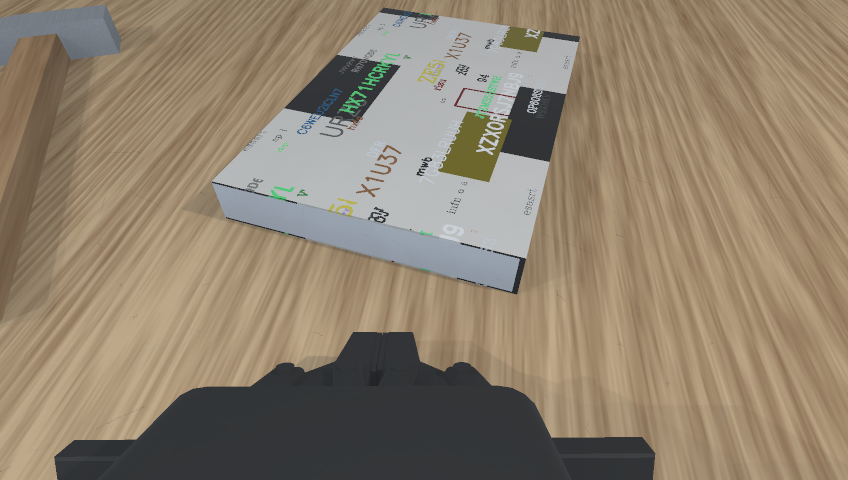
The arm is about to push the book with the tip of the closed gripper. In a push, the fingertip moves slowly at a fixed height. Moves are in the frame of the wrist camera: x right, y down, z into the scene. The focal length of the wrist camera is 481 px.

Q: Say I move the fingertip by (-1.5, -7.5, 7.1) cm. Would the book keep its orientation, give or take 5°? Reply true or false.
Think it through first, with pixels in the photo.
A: The push goes from (383, 355) to (363, 154).
In the photo, it goes mostly up.
The center of mass is at (432, 112). Projected to the push's height, it's at (432, 106).
The push's line passes left of the center of mass.
Pushing up, left of the center of mass, turns it clockwise.
Answer: false
